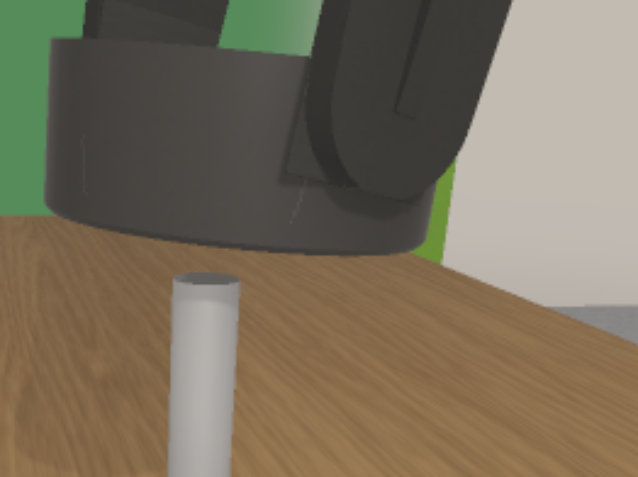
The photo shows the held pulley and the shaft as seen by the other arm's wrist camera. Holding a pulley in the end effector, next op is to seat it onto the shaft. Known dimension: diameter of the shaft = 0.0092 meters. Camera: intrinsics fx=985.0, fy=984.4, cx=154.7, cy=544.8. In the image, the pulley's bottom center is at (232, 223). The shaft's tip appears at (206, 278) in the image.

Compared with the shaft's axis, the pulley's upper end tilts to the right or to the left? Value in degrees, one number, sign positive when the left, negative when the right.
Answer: -4
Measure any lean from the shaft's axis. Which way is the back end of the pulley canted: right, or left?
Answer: It's canted right.
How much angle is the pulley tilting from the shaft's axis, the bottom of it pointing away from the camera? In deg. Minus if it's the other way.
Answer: -1
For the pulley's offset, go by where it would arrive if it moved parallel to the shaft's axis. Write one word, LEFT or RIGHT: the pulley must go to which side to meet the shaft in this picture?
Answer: LEFT
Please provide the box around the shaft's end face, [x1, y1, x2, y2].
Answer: [172, 272, 239, 285]
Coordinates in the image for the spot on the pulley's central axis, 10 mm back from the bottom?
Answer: (242, 143)
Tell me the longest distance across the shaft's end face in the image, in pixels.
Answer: 67
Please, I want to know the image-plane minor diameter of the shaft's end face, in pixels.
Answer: 12
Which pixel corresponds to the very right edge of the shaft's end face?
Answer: (240, 279)
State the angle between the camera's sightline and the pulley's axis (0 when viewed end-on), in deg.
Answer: 84
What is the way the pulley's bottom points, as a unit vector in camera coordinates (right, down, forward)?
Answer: [-0.09, 0.90, 0.42]
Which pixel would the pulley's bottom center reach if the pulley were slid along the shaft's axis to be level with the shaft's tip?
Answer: (230, 276)
